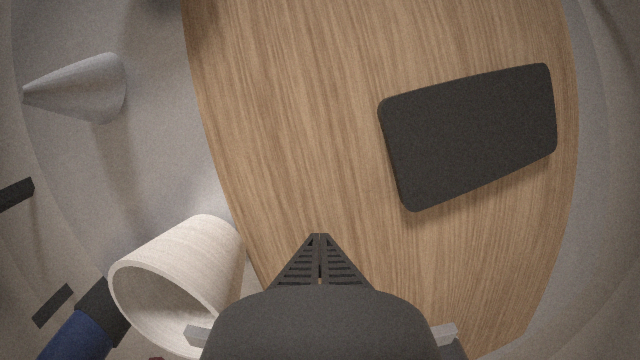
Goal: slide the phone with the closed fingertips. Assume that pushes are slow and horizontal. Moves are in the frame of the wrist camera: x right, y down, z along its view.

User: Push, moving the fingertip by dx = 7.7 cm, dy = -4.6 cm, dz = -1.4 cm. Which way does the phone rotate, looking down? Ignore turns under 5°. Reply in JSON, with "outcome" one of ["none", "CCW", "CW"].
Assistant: {"outcome": "none"}

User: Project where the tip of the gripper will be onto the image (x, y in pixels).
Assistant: [440, 169]
